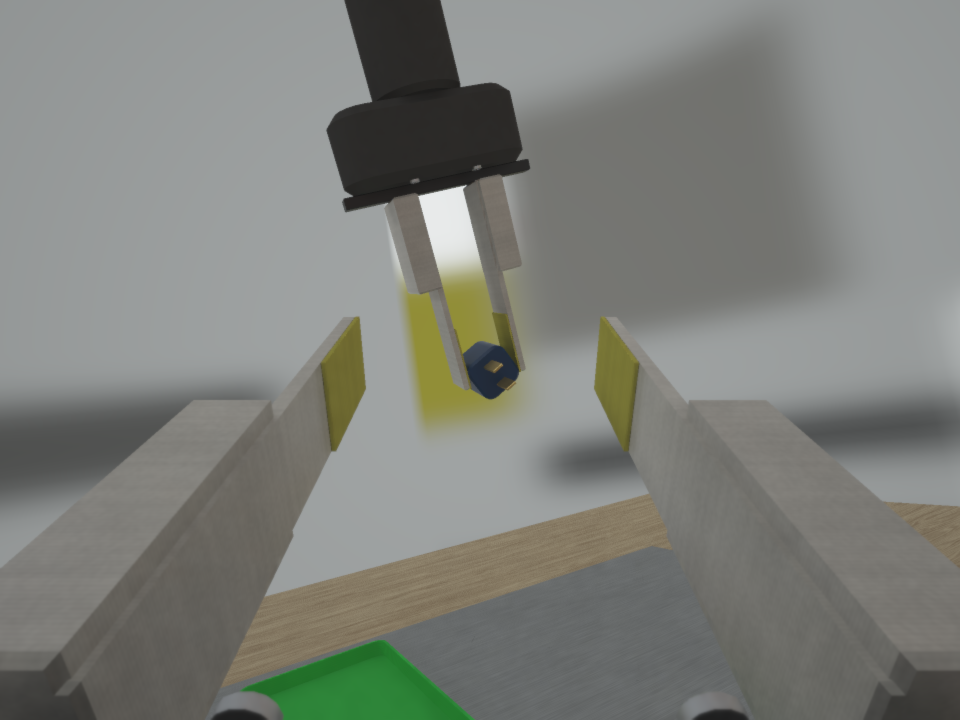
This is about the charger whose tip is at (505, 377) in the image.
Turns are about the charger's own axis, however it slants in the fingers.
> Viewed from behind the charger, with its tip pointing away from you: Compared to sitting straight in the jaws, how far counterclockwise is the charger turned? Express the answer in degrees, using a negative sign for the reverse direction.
-23
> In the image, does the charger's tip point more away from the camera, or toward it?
Toward
